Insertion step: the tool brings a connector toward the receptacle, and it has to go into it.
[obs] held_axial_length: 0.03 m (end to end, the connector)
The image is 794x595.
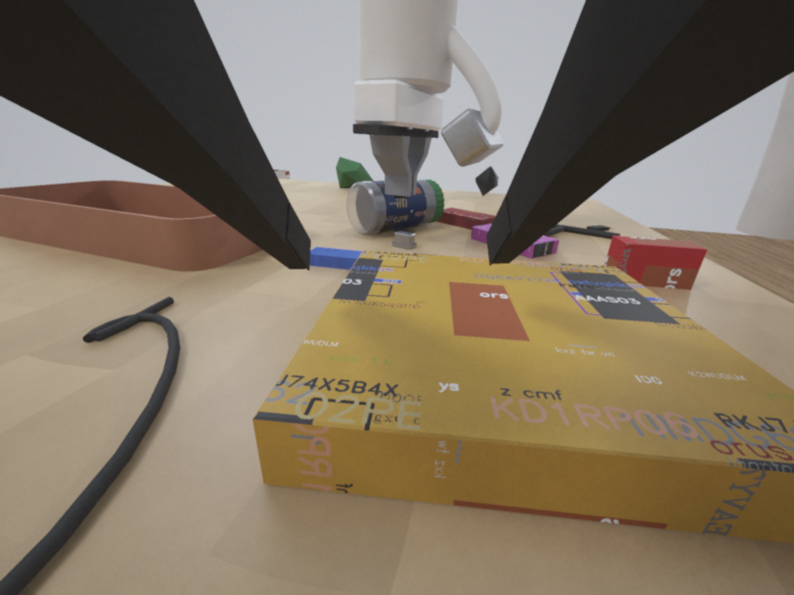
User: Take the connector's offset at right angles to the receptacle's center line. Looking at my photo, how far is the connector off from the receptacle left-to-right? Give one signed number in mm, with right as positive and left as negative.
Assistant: -3 mm

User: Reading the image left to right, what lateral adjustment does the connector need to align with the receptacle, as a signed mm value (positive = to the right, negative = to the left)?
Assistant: +3 mm
